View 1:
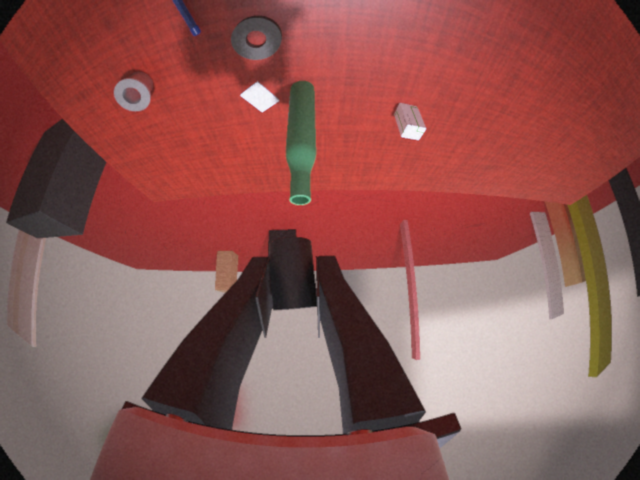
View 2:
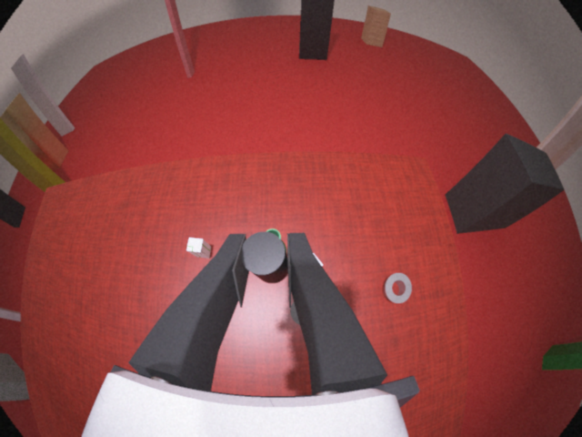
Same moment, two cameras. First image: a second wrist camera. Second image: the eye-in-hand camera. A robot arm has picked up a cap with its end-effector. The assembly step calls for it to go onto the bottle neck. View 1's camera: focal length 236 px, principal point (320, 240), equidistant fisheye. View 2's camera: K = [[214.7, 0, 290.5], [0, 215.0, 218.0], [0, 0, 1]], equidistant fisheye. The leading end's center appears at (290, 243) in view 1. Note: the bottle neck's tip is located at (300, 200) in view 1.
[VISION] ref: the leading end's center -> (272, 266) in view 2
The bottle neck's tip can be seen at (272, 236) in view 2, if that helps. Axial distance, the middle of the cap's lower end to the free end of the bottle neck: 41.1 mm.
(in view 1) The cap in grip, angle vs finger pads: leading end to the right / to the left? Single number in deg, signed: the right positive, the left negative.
-5
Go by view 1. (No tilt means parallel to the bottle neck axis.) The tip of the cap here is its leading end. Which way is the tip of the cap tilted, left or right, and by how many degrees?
Left, 5 degrees
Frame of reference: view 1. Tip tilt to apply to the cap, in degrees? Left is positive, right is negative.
-5°
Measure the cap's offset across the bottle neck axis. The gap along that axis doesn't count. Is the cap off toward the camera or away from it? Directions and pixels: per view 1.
toward
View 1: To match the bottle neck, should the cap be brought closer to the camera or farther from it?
Farther
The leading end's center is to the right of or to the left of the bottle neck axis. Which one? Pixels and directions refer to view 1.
Left
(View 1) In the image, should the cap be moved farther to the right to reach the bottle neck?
Yes
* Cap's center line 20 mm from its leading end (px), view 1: (293, 284)
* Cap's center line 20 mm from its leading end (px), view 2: (266, 258)
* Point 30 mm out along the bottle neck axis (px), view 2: (269, 222)
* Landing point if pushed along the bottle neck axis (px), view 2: (276, 276)
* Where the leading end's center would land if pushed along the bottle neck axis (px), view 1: (291, 172)
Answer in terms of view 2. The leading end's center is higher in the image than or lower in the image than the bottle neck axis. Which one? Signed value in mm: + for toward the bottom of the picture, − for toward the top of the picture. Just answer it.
+33.3
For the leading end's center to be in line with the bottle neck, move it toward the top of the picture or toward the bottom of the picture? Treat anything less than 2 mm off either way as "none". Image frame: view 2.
Up
